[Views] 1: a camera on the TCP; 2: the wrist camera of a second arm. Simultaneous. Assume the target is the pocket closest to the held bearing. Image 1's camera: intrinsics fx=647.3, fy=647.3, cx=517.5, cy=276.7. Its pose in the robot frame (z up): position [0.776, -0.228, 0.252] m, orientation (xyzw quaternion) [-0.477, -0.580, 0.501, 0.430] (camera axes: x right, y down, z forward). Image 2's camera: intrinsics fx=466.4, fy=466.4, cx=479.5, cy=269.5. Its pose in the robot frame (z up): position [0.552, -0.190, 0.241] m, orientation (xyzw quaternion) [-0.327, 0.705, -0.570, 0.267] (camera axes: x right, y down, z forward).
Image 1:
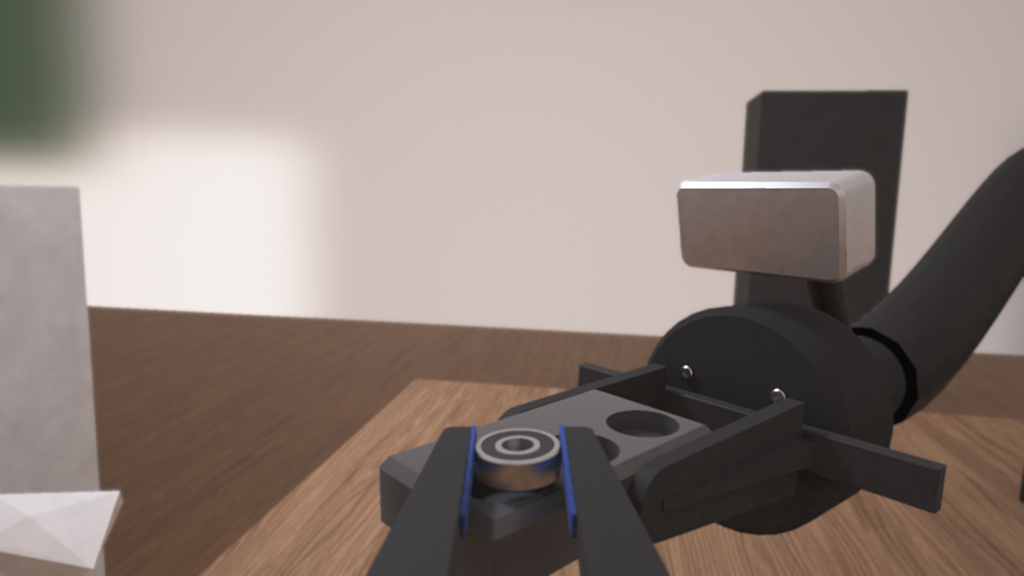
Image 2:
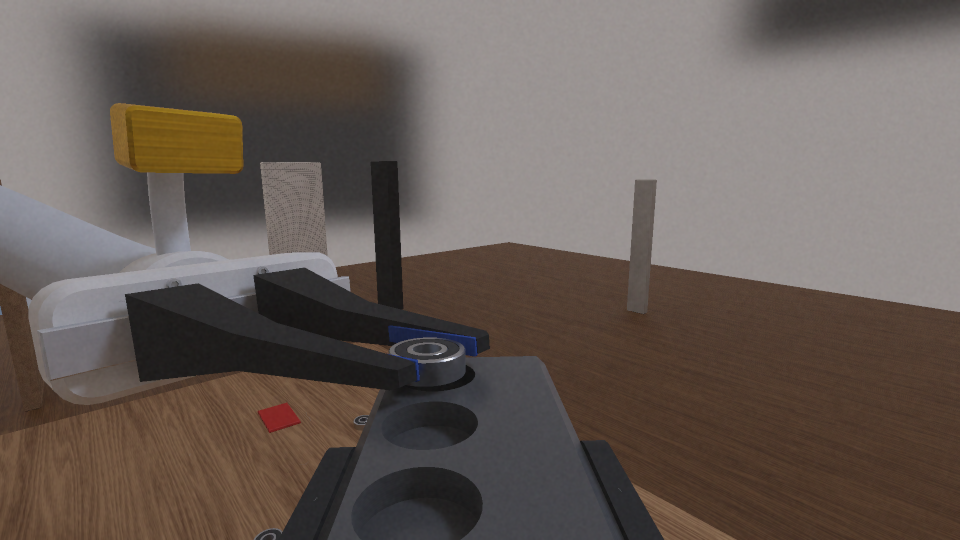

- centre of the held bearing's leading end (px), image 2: (427, 371)
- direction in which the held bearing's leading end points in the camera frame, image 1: [0.03, 0.99, 0.15]
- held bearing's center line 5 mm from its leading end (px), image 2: (427, 352)

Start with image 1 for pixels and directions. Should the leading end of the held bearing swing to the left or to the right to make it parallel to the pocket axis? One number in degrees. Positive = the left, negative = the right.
+2

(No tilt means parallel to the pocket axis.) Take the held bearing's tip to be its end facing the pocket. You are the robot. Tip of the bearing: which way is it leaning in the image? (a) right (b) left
a
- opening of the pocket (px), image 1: (502, 480)
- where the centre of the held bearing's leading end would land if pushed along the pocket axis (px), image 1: (518, 479)

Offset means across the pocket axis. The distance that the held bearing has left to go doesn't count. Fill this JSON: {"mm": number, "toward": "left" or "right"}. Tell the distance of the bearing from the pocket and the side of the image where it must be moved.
{"mm": 3.5, "toward": "left"}
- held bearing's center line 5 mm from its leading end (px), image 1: (517, 448)
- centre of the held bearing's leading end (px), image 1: (518, 470)
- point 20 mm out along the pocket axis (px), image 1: (501, 392)
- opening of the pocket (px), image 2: (437, 374)
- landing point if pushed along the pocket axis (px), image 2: (427, 379)
